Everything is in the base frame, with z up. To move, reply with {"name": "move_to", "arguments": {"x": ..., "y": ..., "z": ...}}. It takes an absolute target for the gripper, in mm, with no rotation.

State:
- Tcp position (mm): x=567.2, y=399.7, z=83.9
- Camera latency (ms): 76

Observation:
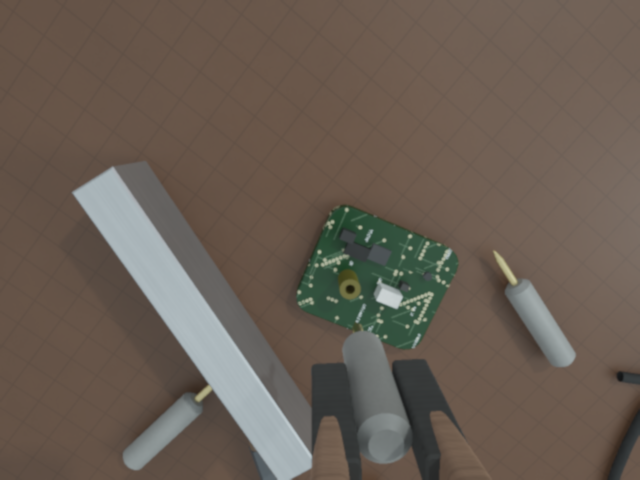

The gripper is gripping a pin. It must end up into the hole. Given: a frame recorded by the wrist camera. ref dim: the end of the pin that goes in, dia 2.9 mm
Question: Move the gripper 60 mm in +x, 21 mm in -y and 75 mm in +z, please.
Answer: {"name": "move_to", "arguments": {"x": 627.2, "y": 378.7, "z": 158.9}}
